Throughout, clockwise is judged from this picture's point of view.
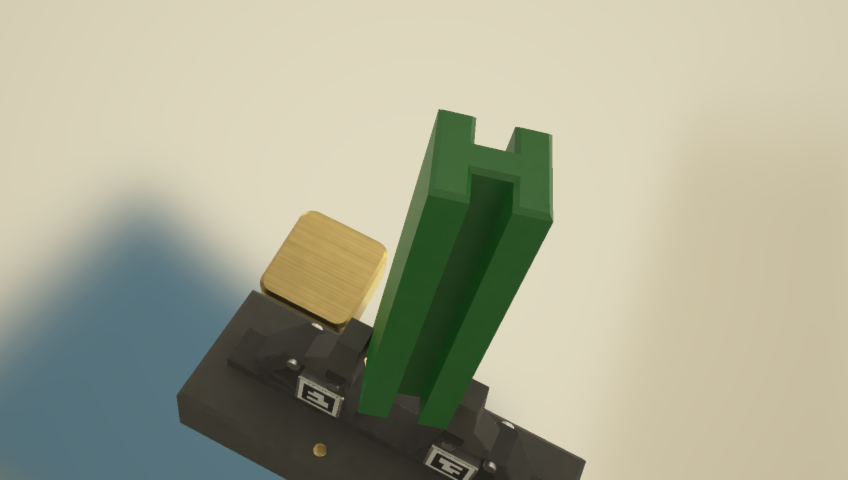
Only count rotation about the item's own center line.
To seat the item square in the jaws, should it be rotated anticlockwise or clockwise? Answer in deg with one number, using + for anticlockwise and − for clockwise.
-18.2

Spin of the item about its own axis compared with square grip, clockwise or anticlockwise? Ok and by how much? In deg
18.2° anticlockwise

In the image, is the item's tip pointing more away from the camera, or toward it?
toward
